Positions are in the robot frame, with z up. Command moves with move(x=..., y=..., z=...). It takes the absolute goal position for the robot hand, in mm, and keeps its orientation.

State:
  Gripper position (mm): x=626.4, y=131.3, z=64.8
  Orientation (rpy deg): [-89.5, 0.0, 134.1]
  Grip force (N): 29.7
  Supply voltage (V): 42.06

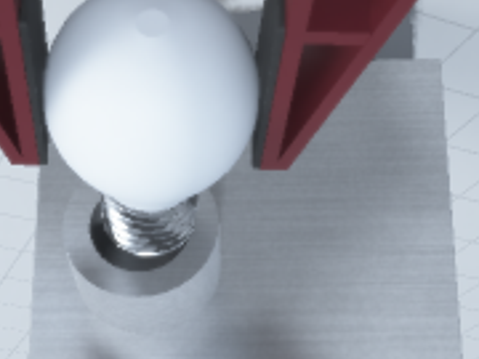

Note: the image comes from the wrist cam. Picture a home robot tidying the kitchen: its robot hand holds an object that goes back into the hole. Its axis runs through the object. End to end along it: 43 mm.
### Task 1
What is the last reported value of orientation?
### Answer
[-89.5, 0.0, 134.1]
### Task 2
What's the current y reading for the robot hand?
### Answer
131.3 mm
